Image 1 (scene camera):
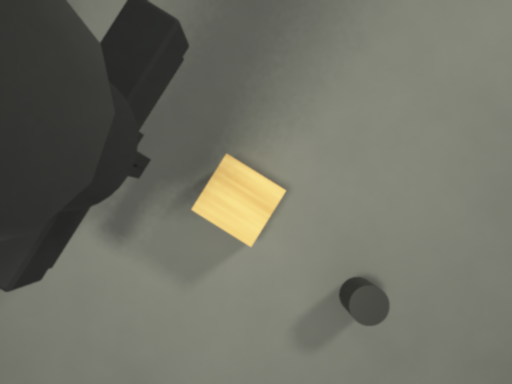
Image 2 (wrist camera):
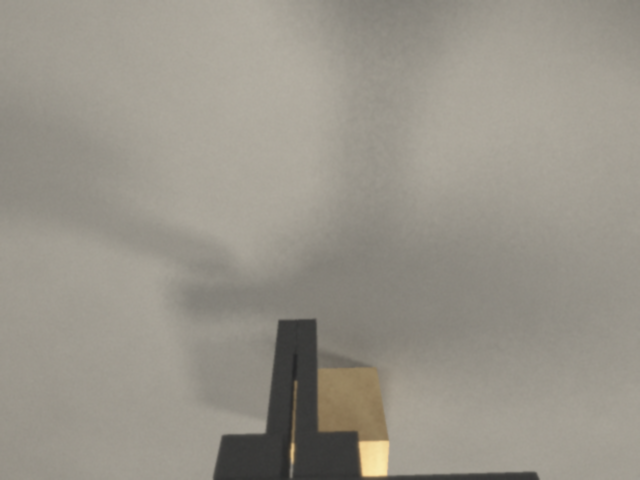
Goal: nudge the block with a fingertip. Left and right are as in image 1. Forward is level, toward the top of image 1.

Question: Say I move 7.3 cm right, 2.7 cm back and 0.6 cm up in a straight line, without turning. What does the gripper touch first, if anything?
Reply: The block
